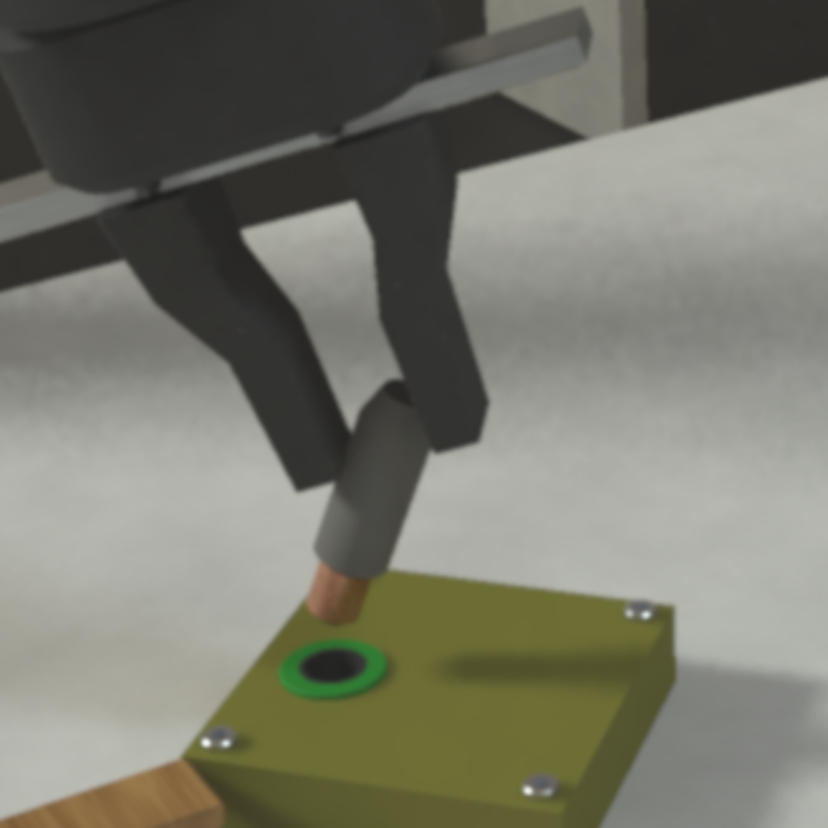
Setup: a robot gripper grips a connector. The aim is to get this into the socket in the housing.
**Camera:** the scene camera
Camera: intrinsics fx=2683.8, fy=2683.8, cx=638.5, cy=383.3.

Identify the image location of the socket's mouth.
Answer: (333, 666)

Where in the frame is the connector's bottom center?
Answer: (330, 614)

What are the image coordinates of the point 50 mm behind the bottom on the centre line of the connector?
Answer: (406, 397)

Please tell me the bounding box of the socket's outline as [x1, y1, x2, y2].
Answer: [304, 651, 361, 681]

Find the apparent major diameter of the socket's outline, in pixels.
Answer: 57 px

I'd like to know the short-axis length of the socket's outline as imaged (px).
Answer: 30 px

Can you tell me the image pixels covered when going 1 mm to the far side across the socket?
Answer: 2.7

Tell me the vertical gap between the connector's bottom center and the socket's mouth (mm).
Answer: 11 mm

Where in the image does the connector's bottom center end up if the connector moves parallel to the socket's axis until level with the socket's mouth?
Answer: (335, 662)

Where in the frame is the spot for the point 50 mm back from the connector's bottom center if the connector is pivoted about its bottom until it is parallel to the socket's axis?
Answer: (310, 382)

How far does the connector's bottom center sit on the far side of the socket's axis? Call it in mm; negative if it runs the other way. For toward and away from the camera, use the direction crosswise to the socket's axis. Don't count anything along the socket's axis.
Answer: 1

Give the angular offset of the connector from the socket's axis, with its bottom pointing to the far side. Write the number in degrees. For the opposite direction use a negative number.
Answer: 4.2

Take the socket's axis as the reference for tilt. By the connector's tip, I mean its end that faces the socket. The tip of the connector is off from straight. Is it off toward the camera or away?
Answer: away

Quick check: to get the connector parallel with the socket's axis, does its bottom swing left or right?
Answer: right

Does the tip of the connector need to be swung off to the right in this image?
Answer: Yes.
